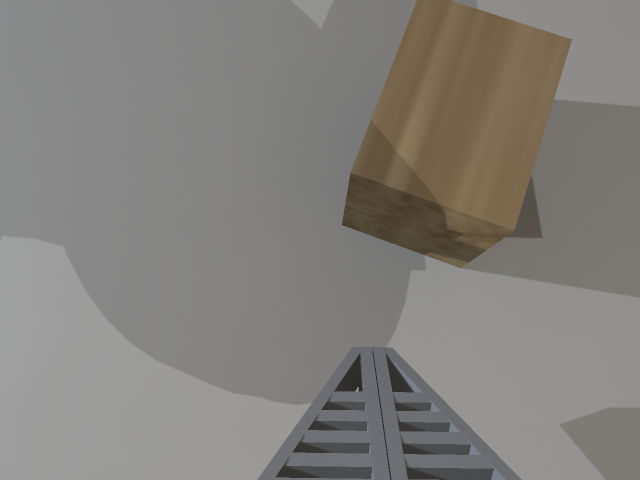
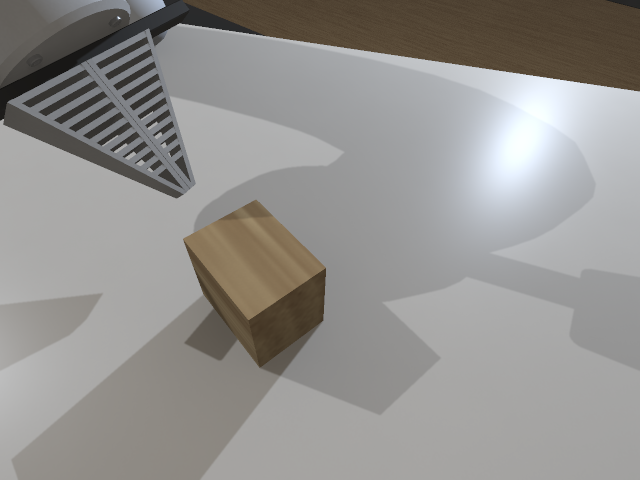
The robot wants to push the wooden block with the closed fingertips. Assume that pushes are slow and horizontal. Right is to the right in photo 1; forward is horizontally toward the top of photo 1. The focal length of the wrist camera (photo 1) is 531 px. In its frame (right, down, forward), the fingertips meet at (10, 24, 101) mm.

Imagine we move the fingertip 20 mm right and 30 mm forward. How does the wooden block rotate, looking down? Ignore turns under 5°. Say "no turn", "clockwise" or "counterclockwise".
counterclockwise

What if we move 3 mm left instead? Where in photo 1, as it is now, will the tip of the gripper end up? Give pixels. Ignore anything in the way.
(353, 363)
